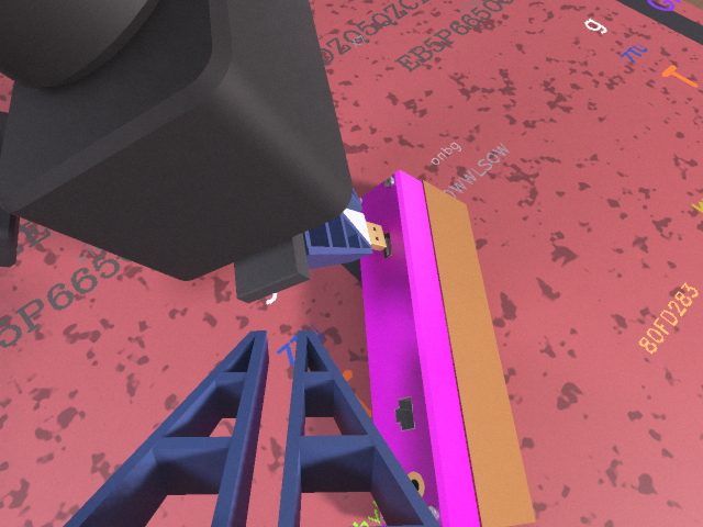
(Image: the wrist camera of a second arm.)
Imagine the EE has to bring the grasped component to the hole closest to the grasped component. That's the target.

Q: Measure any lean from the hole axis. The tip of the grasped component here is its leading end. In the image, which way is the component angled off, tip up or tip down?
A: Tip up
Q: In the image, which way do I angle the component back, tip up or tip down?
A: Tip down
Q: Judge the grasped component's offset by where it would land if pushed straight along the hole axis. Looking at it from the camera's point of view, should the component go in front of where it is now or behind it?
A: front
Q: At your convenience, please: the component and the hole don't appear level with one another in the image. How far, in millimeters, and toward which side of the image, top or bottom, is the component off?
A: Toward the top, 1.9 mm
